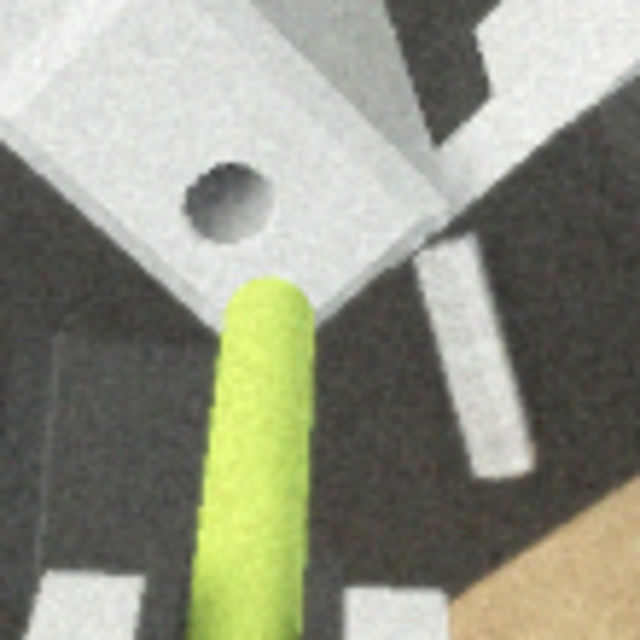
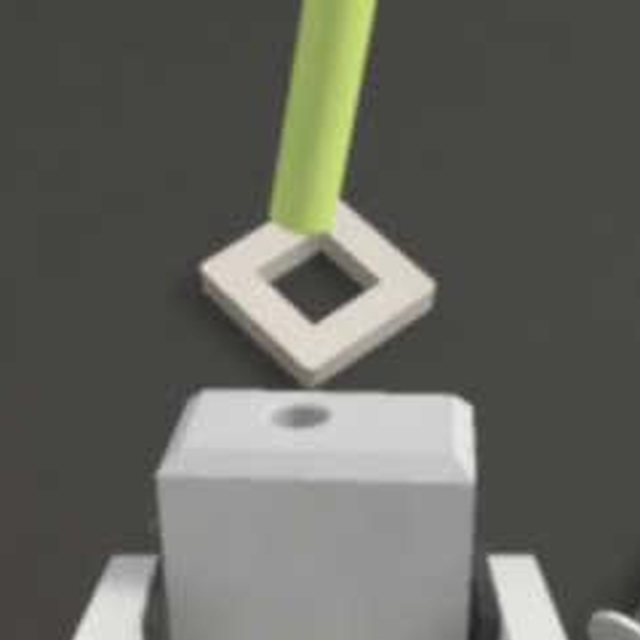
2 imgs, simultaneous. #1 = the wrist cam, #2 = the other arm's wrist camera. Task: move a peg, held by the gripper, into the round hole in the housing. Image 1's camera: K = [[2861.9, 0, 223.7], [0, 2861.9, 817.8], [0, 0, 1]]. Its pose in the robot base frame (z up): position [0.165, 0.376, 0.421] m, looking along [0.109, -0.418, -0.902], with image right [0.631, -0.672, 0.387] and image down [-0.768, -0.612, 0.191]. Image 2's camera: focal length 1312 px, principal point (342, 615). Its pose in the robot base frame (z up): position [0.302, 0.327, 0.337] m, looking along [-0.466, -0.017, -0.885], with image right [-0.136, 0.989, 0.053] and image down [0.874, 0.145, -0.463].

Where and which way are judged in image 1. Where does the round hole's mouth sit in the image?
(230, 207)
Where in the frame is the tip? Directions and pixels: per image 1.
(269, 316)
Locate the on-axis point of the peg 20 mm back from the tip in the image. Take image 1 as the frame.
(260, 436)
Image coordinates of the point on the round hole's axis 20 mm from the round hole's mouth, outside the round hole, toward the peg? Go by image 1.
(259, 344)
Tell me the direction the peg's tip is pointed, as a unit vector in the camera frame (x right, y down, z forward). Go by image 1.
[0.04, -0.51, 0.86]
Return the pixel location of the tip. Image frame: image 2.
(300, 227)
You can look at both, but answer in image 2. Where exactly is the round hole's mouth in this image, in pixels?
(297, 414)
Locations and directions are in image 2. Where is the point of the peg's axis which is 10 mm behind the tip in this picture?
(319, 118)
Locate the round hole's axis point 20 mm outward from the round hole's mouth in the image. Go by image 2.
(293, 218)
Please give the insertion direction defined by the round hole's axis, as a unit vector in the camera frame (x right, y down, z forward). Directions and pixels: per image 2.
[0.00, 0.85, 0.52]
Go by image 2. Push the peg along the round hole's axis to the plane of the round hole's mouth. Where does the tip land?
(304, 421)
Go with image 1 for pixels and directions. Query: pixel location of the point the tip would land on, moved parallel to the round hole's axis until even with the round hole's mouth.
(240, 183)
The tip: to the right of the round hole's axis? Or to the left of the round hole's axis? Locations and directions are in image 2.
Right
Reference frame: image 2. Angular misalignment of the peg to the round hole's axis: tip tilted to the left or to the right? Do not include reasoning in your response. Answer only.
Left
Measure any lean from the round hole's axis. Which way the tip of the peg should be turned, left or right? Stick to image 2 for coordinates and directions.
It should be turned to the right.
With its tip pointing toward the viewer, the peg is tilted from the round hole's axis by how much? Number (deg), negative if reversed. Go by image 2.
-1
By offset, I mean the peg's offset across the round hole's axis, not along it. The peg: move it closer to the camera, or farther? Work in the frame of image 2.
Farther
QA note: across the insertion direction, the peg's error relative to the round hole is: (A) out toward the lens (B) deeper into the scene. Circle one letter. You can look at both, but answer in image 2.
A
